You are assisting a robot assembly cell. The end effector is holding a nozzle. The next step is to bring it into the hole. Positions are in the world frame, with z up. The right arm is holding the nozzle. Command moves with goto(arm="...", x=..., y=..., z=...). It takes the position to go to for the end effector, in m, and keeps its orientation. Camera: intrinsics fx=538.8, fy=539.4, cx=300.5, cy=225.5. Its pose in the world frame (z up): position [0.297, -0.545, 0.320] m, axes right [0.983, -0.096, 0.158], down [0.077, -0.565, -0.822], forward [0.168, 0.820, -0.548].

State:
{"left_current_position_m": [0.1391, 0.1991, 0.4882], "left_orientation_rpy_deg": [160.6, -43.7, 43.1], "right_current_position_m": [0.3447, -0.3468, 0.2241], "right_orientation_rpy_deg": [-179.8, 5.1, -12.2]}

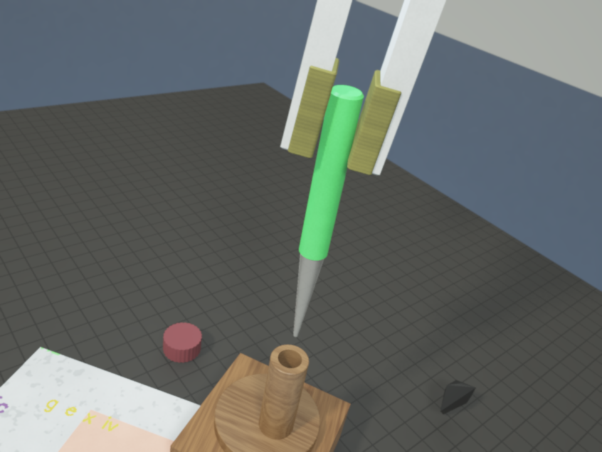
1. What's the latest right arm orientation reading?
[-179.8, 5.1, -12.2]
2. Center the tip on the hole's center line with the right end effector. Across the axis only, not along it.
goto(arm="right", x=0.3445, y=-0.3464, z=0.2241)
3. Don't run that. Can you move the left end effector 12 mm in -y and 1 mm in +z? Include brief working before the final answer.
Now at [0.1391, 0.1991, 0.4882]
Move by [0.0000, -0.0120, 0.0010]
x: 0.1391 + 0.0000 = 0.1391
y: 0.1991 - 0.0120 = 0.1871
z: 0.4882 + 0.0010 = 0.4892
Answer: goto(arm="left", x=0.1391, y=0.1871, z=0.4892)
